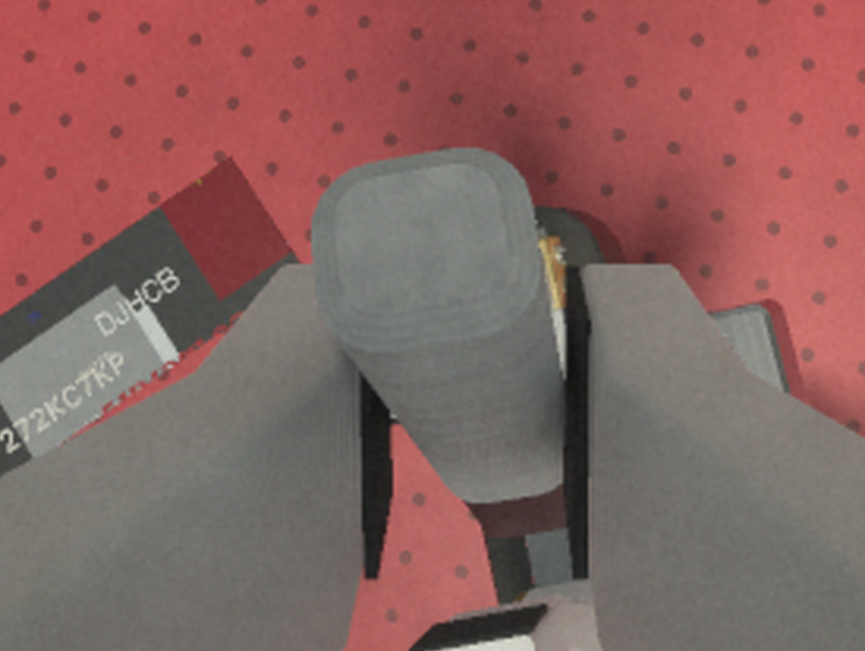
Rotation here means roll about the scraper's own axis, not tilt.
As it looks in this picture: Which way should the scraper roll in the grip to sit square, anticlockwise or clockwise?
clockwise
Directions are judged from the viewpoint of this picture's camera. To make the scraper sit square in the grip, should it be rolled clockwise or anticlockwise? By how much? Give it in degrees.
8° clockwise
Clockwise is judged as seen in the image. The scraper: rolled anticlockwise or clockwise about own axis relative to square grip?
anticlockwise
